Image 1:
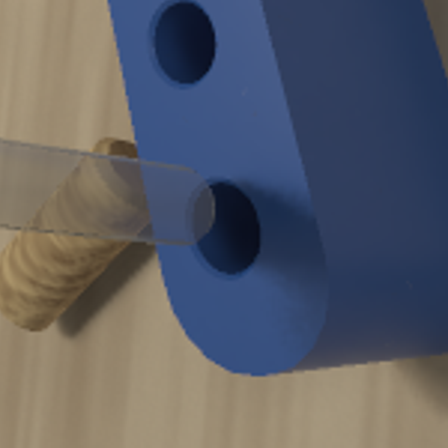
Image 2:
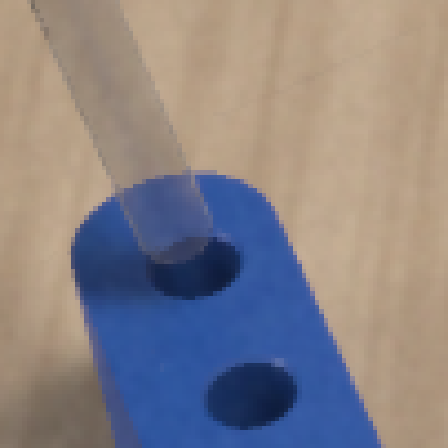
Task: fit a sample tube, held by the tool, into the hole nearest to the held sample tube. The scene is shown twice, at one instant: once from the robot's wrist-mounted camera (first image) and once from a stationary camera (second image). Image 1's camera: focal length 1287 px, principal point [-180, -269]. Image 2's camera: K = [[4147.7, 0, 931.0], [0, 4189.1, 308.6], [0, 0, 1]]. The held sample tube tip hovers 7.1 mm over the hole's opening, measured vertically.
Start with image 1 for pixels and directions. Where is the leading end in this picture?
[185, 206]
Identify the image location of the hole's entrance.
[221, 228]
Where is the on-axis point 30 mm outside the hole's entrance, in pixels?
[26, 234]
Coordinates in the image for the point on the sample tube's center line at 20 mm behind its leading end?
[71, 191]
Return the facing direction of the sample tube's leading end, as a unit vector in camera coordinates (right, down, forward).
[0.77, 0.29, 0.58]
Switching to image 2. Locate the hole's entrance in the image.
[195, 263]
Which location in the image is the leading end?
[177, 236]
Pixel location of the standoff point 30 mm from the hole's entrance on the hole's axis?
[152, 68]
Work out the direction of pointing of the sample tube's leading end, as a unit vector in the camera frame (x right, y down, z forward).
[0.13, 0.61, 0.78]
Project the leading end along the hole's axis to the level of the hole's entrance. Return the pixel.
[187, 281]
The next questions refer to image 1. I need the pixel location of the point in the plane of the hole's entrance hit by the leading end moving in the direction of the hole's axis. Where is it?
[227, 205]
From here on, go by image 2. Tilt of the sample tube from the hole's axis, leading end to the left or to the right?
right
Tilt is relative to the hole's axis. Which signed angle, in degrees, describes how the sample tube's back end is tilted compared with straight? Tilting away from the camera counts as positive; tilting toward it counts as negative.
-5°
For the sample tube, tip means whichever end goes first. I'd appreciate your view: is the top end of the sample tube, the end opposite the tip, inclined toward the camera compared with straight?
Yes
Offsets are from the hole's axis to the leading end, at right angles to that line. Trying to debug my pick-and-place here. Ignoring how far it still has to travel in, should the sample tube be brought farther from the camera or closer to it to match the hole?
Farther
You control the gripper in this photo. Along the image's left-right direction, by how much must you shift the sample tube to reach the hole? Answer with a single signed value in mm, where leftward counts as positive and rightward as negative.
-1.3 mm
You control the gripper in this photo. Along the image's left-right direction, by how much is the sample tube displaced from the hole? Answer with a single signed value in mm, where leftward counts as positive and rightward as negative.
+1.3 mm
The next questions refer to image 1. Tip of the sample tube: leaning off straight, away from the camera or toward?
Away
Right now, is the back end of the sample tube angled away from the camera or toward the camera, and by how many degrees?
Toward the camera, 8 degrees
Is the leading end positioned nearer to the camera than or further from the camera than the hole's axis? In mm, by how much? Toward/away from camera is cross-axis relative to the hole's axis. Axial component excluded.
1.3 mm nearer
